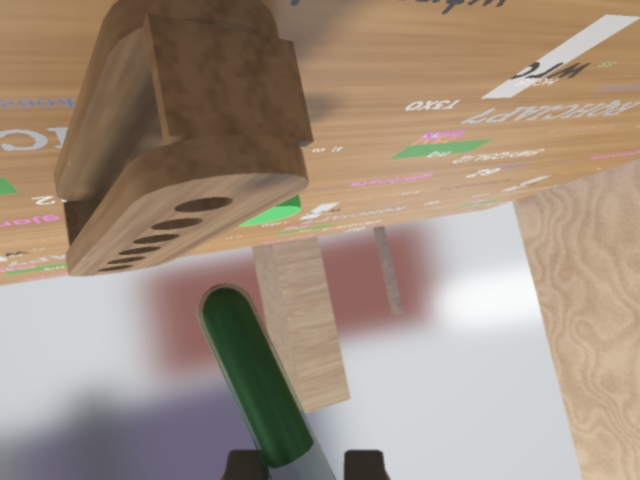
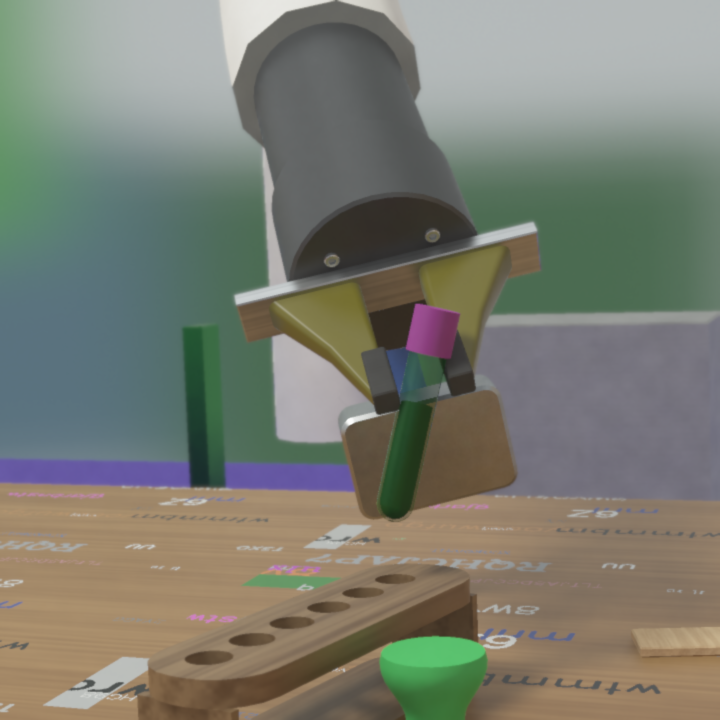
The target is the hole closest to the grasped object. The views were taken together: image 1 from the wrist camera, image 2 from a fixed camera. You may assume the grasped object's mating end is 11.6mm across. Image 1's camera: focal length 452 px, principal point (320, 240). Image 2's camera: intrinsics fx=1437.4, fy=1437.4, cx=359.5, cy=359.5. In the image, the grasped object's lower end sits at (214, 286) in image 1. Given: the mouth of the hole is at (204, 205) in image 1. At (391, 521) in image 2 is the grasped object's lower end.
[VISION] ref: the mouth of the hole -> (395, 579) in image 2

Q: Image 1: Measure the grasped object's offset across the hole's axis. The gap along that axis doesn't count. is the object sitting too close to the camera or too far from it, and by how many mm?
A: too close to the camera, 1.8 mm
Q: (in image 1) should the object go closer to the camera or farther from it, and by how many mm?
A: farther from the camera, 1.8 mm
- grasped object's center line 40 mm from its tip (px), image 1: (297, 466)
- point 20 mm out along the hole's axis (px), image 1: (220, 296)
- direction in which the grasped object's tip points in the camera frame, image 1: [-0.44, -0.90, 0.09]
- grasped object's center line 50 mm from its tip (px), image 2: (426, 363)
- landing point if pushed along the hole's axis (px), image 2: (393, 577)
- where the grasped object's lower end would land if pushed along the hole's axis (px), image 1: (200, 203)
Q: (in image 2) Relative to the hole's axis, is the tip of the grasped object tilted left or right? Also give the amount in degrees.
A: left, 14°
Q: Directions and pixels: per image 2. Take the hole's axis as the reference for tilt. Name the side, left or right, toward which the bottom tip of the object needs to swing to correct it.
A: right
